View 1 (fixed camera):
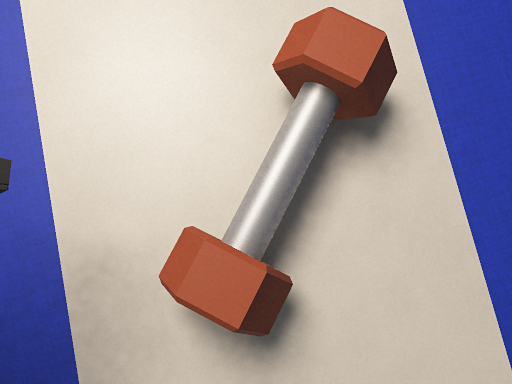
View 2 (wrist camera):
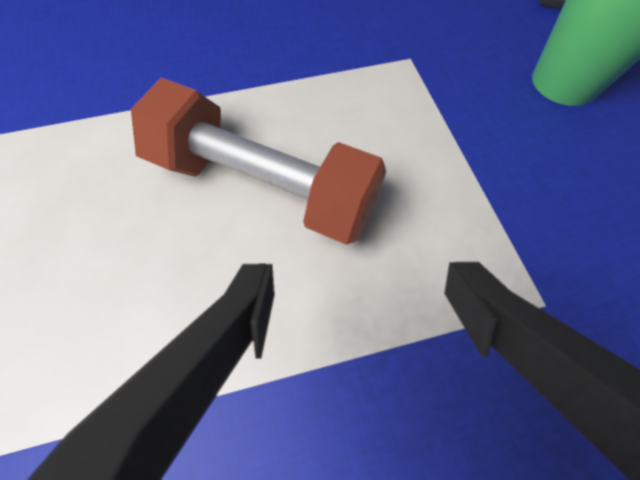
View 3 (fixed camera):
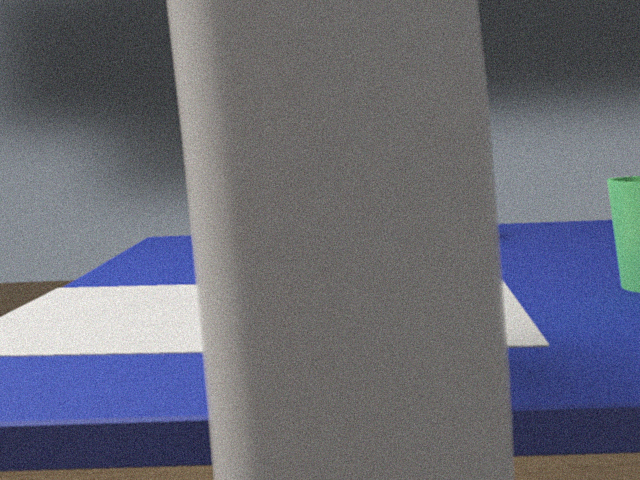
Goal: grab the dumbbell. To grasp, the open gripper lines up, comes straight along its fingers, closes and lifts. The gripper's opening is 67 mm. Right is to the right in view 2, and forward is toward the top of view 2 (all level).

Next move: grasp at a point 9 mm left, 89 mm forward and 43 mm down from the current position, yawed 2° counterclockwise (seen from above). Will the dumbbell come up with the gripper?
No
